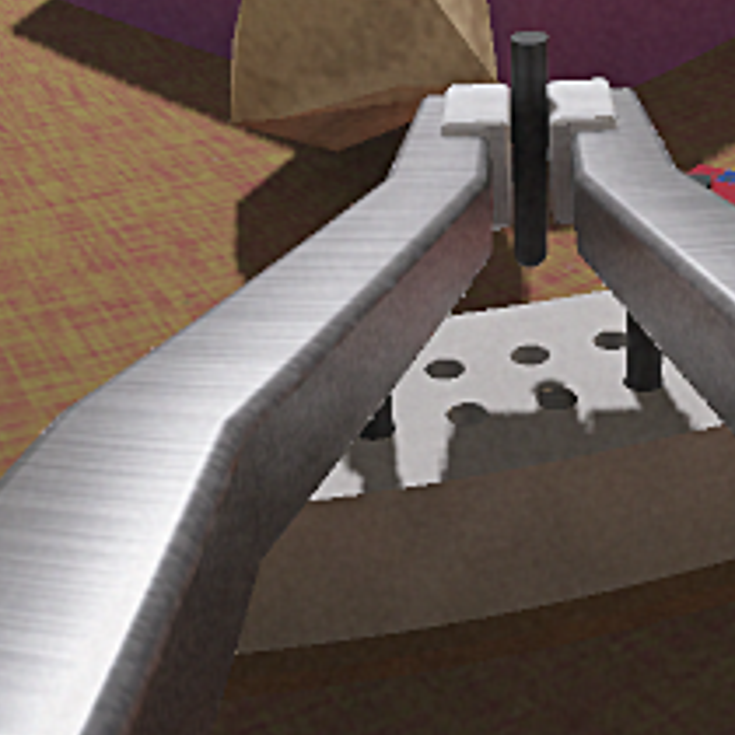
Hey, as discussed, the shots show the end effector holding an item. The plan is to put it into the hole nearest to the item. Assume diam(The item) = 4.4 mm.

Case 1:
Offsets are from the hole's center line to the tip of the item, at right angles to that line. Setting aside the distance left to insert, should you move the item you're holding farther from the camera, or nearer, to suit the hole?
Nearer
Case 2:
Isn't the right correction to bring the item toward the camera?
Yes
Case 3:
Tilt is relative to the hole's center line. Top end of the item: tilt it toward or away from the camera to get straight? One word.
away
